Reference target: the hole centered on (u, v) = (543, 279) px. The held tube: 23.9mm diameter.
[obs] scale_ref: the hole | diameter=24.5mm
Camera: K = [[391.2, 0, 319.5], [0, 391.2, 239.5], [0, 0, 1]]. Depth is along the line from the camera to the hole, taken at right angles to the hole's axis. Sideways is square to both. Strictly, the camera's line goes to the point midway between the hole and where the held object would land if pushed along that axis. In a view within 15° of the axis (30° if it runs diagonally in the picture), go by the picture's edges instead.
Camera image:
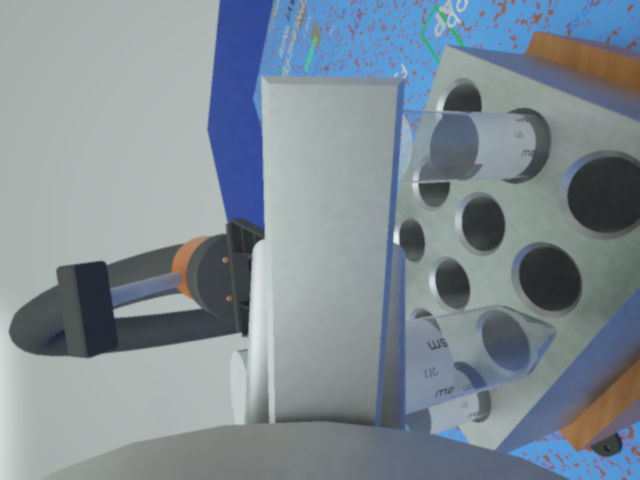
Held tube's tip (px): (548, 331)
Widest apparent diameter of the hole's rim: 68 px
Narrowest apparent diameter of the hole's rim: 57 px
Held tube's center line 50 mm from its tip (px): (433, 358)
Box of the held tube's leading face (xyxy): [540, 322, 556, 340]
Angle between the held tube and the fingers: 63.9°
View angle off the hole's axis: 37.8°
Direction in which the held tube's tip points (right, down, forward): [0.91, -0.06, 0.41]
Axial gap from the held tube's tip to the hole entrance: 10.8 mm
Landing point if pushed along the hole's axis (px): (568, 325)
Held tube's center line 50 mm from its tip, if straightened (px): (433, 364)
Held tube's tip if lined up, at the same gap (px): (523, 284)
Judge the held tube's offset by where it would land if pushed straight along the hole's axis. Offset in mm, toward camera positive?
2.3 mm
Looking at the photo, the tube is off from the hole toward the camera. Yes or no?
Yes
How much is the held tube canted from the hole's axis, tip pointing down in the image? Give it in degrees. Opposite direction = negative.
2.0
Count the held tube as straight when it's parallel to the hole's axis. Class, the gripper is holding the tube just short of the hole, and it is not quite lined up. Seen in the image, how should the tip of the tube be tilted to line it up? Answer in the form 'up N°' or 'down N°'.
up 2.0°
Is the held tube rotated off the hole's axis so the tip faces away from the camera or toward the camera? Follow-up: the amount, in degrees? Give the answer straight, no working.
Away, 1.3°
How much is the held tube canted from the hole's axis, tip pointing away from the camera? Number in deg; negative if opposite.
1.3
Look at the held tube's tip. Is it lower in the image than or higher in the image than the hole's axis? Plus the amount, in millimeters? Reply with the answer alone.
Lower, 17.6 mm
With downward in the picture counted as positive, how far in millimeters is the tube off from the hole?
+17.6 mm
